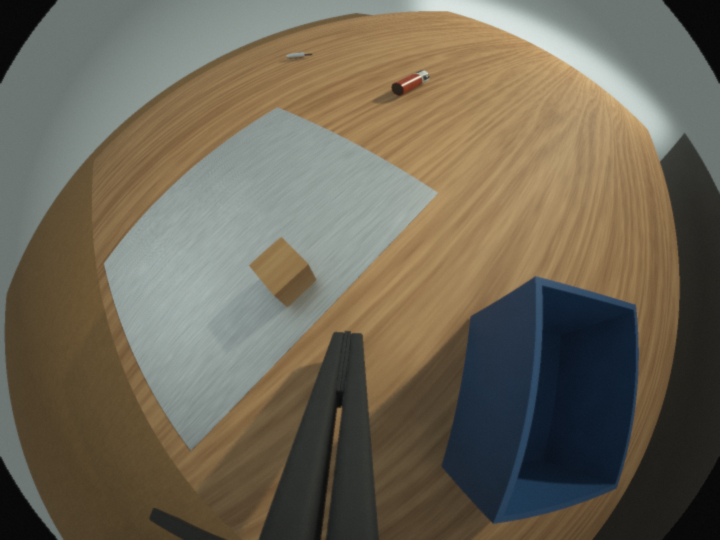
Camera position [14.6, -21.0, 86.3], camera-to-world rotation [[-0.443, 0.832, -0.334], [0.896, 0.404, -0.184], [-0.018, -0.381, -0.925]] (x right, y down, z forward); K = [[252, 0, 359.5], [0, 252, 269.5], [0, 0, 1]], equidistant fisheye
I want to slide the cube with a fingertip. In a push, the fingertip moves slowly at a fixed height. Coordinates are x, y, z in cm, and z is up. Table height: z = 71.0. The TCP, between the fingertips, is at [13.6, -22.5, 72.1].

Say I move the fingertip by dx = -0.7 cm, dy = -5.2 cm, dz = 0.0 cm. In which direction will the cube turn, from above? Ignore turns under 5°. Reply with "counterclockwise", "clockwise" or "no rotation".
clockwise
